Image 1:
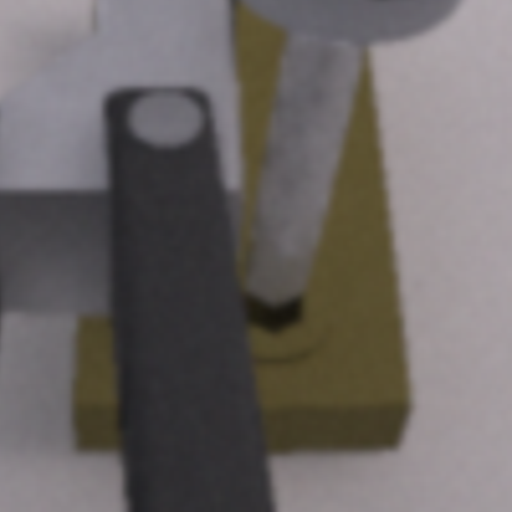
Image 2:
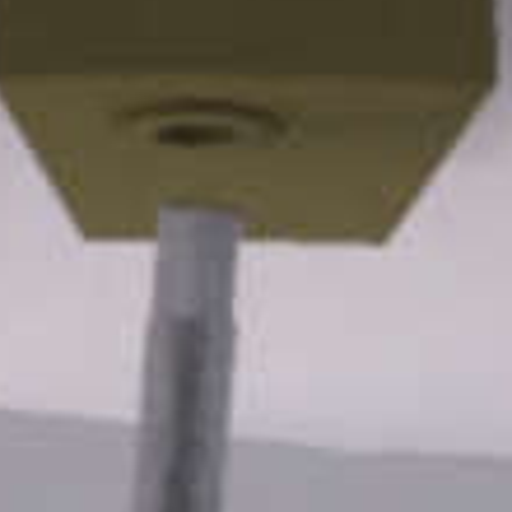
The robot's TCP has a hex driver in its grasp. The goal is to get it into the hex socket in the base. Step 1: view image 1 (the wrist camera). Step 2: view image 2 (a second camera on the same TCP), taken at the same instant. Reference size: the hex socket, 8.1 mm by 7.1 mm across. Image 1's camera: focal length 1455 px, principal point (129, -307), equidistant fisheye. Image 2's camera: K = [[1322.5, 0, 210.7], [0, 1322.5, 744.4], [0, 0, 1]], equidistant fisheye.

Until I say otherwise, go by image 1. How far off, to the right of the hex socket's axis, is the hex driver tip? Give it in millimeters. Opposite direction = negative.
-0.4

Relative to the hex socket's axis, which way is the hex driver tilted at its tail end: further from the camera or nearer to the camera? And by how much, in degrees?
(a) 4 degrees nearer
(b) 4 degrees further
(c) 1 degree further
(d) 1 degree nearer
b
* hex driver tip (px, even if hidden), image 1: (273, 281)
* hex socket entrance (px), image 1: (273, 306)
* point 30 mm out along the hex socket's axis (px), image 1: (293, 157)
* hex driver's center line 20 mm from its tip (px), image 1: (298, 171)
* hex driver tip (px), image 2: (200, 208)
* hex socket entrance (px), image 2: (195, 137)
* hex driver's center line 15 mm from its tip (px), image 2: (187, 378)
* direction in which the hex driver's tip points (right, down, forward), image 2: [0.07, -0.96, -0.25]
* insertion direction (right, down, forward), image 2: [0.01, -0.98, -0.19]
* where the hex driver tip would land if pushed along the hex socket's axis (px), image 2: (201, 135)
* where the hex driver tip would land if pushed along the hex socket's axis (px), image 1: (269, 310)
